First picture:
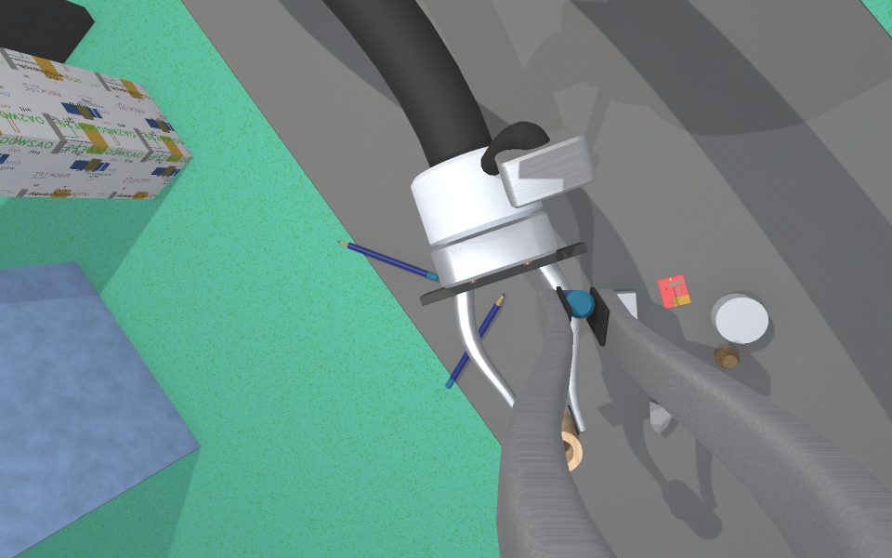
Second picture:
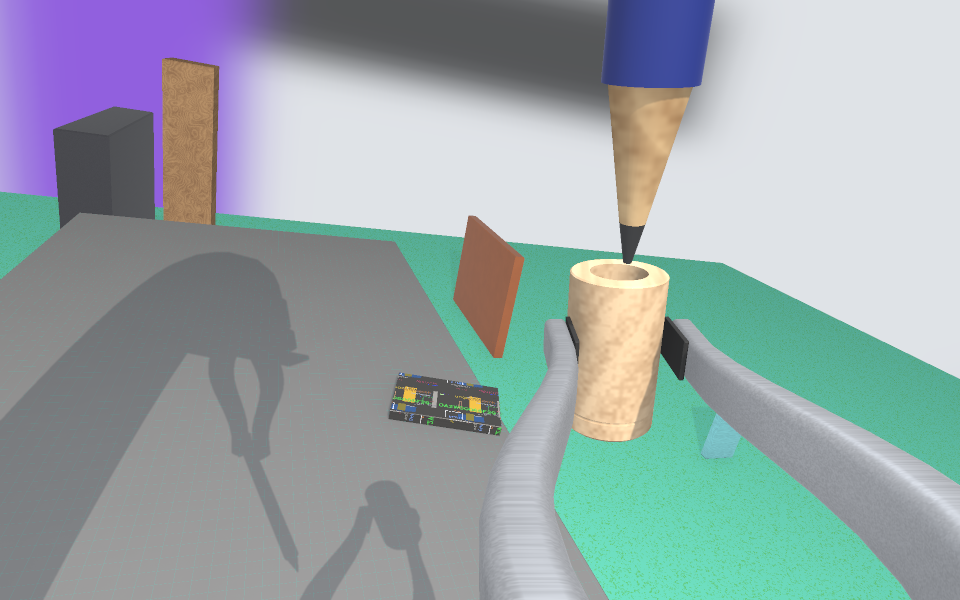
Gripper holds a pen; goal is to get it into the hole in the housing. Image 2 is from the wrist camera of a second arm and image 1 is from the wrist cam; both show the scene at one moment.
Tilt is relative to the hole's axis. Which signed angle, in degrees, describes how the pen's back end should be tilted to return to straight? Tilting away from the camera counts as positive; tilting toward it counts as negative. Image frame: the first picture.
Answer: +7°
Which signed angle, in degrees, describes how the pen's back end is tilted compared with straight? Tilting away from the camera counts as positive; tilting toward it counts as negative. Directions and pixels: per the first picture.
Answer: -7°
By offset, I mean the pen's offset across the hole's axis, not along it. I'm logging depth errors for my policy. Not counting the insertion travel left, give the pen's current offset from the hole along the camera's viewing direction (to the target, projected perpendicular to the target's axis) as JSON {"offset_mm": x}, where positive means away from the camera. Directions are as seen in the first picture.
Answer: {"offset_mm": -95.0}
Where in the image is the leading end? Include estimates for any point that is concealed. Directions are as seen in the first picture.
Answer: (554, 297)
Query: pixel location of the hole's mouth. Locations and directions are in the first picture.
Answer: (560, 452)
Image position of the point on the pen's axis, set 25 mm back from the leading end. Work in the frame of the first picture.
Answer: (556, 298)
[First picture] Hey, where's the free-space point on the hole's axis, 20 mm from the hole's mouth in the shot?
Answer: (564, 467)
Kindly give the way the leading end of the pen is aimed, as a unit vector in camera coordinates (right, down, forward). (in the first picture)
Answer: [0.15, 0.02, 0.99]
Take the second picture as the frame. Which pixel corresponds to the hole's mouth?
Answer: (619, 271)
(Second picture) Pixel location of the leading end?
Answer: (627, 262)
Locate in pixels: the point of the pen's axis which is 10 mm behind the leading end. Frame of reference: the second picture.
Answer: (640, 155)
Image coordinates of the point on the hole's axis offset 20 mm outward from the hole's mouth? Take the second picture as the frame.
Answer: (625, 197)
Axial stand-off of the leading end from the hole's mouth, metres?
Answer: 0.0300 m
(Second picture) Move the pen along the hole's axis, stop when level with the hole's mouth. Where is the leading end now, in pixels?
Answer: (603, 519)
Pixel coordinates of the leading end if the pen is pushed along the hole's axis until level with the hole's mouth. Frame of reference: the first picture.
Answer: (549, 291)
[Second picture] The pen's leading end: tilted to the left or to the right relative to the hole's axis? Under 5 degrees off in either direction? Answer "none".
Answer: none
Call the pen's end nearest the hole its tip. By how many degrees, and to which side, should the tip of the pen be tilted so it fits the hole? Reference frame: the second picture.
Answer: 2° to the right
